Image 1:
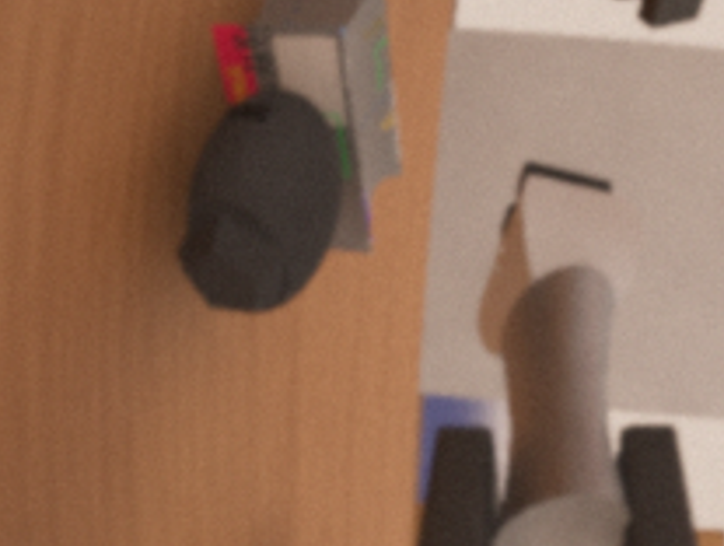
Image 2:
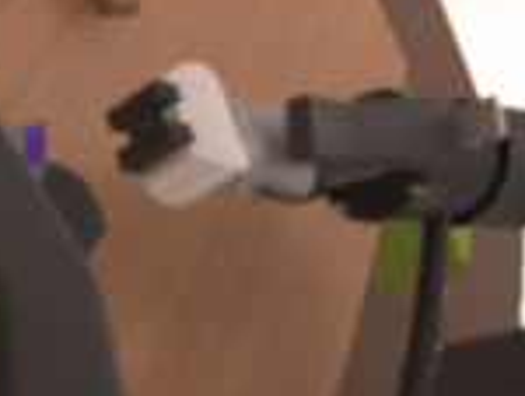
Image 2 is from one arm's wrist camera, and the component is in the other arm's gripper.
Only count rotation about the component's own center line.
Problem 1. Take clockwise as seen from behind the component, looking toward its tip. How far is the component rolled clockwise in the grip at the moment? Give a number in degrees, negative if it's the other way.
18

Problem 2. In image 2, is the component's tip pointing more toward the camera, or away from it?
Toward
